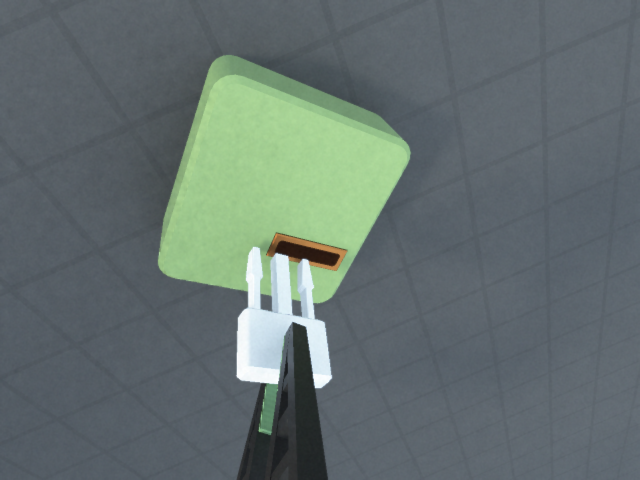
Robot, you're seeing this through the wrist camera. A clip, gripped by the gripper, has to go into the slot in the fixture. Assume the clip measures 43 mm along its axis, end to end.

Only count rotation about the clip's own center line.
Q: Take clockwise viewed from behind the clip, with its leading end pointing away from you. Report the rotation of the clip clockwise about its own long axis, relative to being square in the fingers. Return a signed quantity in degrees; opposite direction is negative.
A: 0
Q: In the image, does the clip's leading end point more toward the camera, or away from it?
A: Away
